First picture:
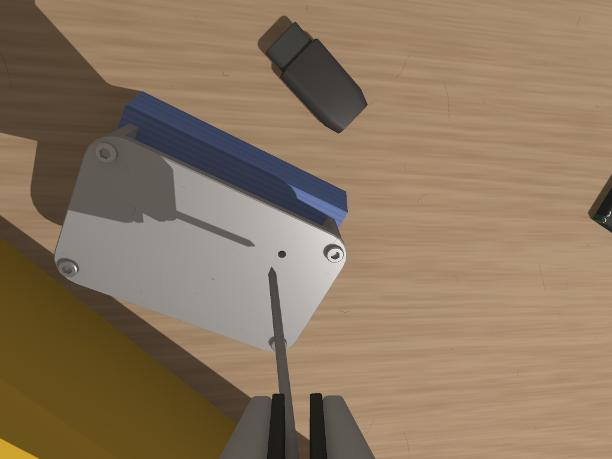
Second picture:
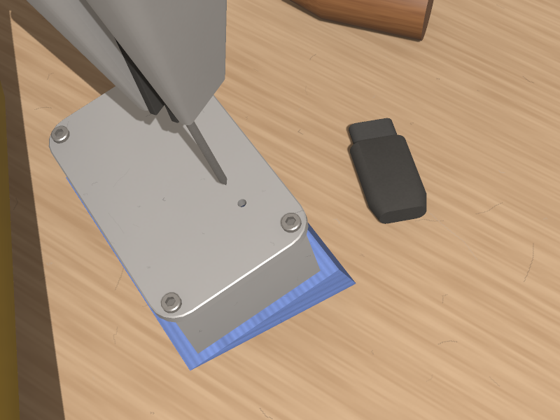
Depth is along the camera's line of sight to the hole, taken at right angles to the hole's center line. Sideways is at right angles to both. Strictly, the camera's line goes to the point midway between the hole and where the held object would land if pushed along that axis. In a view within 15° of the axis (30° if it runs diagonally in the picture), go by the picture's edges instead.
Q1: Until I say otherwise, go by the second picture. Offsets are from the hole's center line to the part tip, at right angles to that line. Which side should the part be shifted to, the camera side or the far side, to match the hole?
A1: The camera side, 2.7 mm.

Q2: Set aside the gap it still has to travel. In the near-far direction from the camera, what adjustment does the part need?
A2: Move it nearer the camera.

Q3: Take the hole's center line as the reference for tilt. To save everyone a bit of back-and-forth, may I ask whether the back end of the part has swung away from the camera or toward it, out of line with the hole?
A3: Toward

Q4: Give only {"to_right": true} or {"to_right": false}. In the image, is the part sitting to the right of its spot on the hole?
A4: {"to_right": false}

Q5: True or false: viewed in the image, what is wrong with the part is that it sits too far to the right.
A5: False
